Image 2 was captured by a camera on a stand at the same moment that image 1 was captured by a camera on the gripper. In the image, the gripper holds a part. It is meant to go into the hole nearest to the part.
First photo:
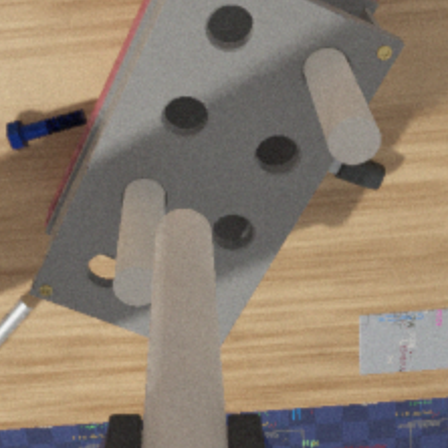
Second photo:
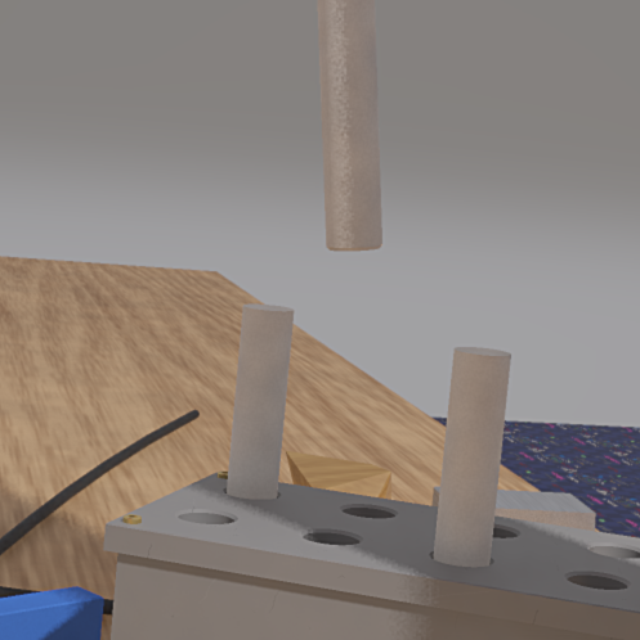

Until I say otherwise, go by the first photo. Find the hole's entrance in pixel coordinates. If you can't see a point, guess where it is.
(185, 117)

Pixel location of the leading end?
(183, 232)

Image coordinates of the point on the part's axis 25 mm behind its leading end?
(183, 273)

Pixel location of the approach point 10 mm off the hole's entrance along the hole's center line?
(185, 129)

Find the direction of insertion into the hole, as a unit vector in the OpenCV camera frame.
[0.00, -0.46, 0.89]

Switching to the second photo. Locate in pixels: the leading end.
(354, 248)

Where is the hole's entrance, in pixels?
(331, 536)

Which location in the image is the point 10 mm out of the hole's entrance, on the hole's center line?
(334, 501)

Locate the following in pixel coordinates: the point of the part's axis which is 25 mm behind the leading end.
(351, 158)

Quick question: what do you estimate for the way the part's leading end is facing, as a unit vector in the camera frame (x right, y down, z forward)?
[0.03, 0.99, 0.10]

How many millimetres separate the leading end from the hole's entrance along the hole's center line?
81.4 mm

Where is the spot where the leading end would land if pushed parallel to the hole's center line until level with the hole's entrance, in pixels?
(327, 537)

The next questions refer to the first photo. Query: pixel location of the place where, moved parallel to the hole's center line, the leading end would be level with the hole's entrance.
(183, 114)

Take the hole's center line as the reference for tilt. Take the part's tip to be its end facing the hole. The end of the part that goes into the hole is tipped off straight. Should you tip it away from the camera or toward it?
toward

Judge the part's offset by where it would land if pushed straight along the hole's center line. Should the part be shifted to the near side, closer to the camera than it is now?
No

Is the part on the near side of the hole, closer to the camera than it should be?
Yes

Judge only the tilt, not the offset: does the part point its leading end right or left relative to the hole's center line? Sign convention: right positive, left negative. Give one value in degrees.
0

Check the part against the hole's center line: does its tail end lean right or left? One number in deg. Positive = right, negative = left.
0

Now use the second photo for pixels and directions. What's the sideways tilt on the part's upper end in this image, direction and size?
Left, 7°

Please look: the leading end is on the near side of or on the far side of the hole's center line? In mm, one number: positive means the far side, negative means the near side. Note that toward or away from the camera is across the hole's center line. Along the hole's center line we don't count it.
-0.8
